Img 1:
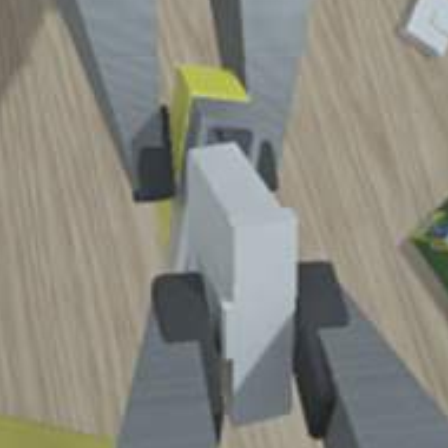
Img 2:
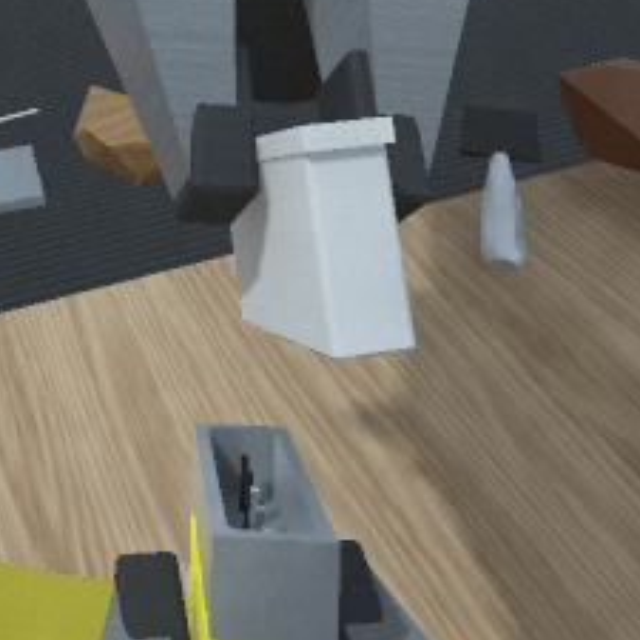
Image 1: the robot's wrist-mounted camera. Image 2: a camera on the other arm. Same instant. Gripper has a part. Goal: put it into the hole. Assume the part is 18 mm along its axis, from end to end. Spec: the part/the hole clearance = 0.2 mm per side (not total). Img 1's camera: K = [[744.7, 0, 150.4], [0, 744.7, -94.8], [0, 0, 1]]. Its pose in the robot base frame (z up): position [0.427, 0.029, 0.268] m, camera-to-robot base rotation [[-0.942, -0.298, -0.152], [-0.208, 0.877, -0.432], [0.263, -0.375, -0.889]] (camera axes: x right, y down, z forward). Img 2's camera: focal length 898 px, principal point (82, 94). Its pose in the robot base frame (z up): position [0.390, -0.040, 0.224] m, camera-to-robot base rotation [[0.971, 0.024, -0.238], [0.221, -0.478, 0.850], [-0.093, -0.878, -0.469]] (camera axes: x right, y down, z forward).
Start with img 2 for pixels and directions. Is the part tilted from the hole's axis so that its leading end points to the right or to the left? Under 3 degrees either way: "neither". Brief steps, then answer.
Leading end at (317, 334)
10 mm back along its center line: (301, 218)
If it were straight, that would be at (320, 218)
The difference has a component of 18.7 px to the left
At about 11.69 px/mm, that's 18.7 / 11.69 = 1.6 mm
Its rear end leans asin(1.6 / 10) = 9° that way, so its leading end points to the right
Final answer: Right

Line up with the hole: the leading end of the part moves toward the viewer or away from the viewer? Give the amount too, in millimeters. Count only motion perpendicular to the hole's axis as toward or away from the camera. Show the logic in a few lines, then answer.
Img 2: leading end at (317, 334), hole at (254, 472)
Img 1: leading end at (211, 226), hole at (218, 203)
Let g be the gap along the axis, d the offset away from img 2's camera, and s the offset to the right in img 2
s ≈ 5.1 mm
In img 2 it looks 11.7 mm out along the axis: 0.94 g + 0.34 d - 0.01 s = 11.7
In img 1 it looks -2.0 mm across the axis (right is positive): -0.62 d - 0.78 s = -2.0
Solving: g = 13.7 mm, d = -3.2 mm
Final answer: 3.2 mm away

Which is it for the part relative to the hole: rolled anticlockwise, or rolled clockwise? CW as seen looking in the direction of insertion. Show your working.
Across its leading end, its midline runs from (280, 339) to (353, 329)
Matched to the hole, that would run from (279, 338) to (356, 330)
So it's rolled about 11° anticlockwise
Final answer: Anticlockwise

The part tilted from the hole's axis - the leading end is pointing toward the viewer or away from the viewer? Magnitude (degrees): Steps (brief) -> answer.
If it were straight, the part would be seen about 78° from end-on
It's seen about 80° from end-on
Its rear end leans 80 - 78 = 2° away from the viewer, so its leading end points toward the viewer
Final answer: 2 degrees toward
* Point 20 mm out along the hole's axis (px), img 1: (251, 288)
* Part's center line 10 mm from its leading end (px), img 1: (239, 279)
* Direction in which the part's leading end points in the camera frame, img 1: [-0.26, -0.21, 0.94]
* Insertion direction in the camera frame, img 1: [-0.12, -0.13, 0.98]
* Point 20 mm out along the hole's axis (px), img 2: (260, 252)
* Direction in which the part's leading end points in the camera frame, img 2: [0.11, 0.99, -0.11]
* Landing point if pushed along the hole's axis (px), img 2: (313, 493)
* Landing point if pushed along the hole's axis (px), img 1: (193, 176)
